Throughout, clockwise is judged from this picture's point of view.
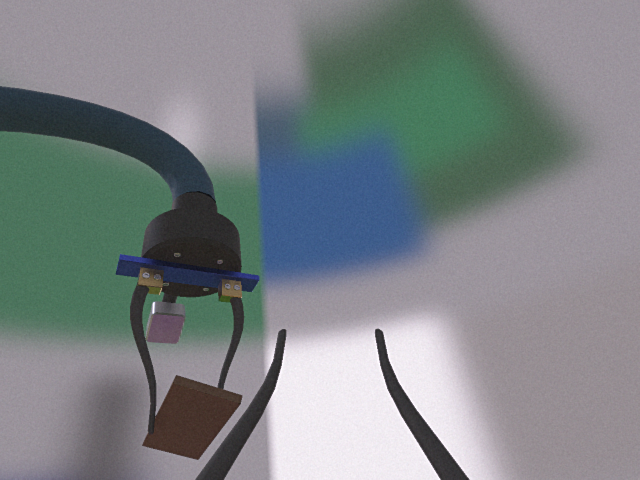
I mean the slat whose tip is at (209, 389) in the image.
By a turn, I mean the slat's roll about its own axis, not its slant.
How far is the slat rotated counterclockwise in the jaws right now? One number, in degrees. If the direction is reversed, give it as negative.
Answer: -18
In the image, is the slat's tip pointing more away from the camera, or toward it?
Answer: toward
